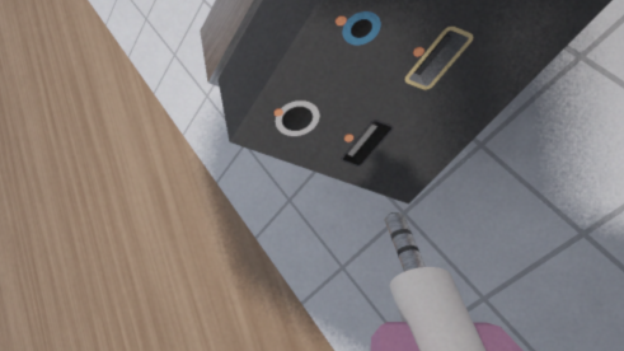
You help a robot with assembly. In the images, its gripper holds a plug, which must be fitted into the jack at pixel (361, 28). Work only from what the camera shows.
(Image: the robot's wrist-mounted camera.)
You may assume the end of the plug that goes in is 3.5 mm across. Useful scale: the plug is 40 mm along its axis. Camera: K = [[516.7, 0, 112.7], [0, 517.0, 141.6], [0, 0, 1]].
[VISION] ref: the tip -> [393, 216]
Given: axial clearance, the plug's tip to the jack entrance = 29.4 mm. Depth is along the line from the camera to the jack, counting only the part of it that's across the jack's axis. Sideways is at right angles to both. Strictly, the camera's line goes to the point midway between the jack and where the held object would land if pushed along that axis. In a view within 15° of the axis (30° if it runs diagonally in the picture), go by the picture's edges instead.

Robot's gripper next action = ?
Swing the plug's back end 4.7° right and 6.8° towards the camera, pivoting on its tip. Move the plug 12.5 mm right and 21.6 mm towards the camera. Then slide it straight in.
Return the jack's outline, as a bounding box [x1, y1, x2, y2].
[350, 18, 372, 38]
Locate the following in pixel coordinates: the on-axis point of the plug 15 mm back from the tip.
[422, 287]
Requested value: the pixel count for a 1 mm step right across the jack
5.4
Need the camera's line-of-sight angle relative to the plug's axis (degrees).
56.1
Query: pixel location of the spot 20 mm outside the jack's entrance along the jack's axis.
[397, 76]
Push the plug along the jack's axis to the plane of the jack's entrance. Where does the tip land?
[347, 127]
